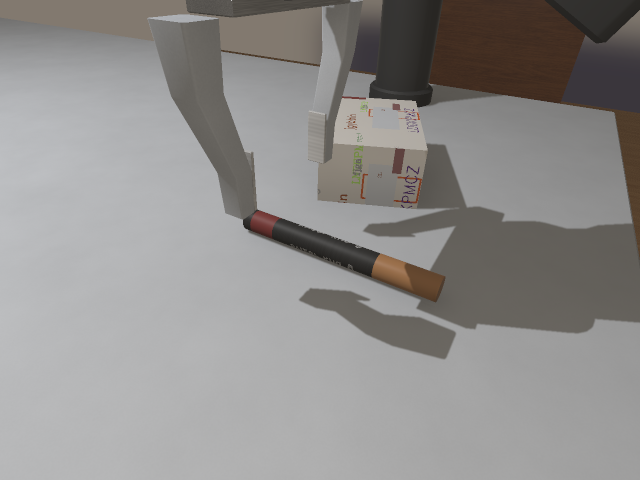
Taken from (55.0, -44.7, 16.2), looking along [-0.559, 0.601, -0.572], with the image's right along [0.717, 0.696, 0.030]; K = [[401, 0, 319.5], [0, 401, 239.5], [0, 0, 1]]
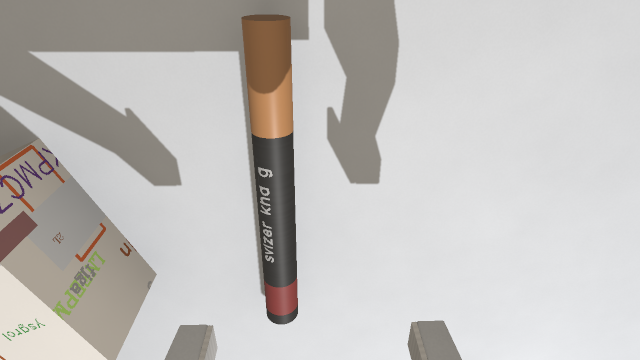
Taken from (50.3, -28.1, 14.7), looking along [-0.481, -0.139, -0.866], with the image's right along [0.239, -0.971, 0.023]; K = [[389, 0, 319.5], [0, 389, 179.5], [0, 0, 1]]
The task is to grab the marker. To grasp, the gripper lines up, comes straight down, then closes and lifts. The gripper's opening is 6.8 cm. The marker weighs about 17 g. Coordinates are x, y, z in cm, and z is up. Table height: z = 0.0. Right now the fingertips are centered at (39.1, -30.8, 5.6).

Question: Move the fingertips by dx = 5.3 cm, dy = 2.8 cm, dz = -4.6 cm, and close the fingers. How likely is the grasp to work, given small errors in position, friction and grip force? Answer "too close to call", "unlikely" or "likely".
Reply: too close to call
